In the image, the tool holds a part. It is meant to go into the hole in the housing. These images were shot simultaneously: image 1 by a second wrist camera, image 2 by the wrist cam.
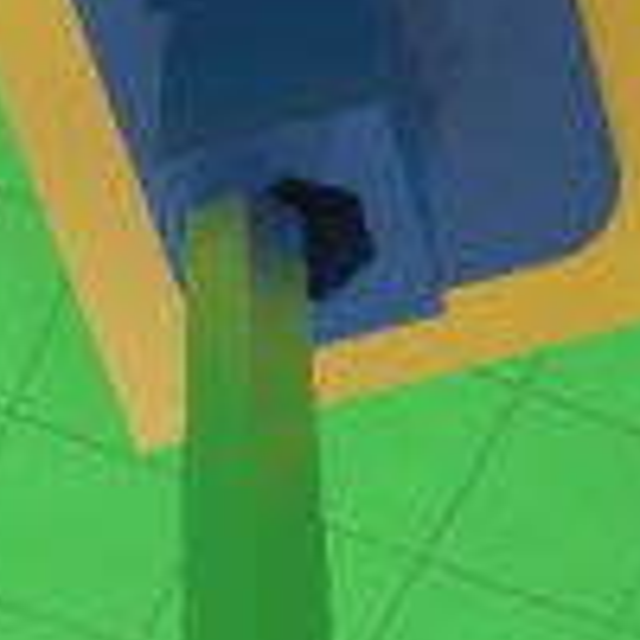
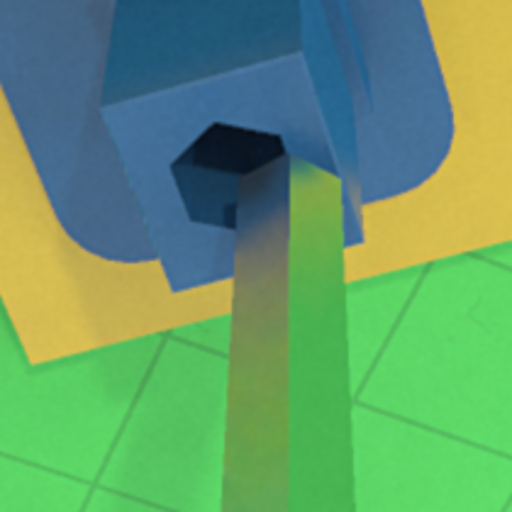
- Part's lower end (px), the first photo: (244, 242)
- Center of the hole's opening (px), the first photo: (305, 240)
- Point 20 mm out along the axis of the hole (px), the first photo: (311, 345)
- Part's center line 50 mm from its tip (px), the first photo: (254, 572)
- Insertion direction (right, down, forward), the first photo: [0.00, -0.53, 0.85]
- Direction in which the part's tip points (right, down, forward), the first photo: [-0.01, -0.56, 0.83]
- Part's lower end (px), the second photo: (289, 205)
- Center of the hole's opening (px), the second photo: (234, 178)
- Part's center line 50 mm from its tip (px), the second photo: (288, 473)
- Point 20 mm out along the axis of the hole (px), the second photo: (232, 275)
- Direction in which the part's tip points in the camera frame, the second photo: [0.01, -0.49, 0.87]
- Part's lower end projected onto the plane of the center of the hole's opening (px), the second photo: (289, 190)
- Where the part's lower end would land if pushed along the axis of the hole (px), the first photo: (244, 227)
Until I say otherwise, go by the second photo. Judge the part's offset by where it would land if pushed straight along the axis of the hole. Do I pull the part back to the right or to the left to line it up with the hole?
left
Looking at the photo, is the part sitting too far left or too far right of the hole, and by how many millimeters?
Too far right, 5.9 mm
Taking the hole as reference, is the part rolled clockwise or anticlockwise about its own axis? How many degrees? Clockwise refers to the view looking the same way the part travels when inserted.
Clockwise, 17 degrees
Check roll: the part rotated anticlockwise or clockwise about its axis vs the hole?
Clockwise
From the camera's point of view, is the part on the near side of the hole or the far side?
The far side.
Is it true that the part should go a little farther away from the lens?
No
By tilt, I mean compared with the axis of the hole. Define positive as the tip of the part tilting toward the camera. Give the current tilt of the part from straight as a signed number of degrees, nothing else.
-2
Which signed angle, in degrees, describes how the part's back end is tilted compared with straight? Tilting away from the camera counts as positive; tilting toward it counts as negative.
-2°
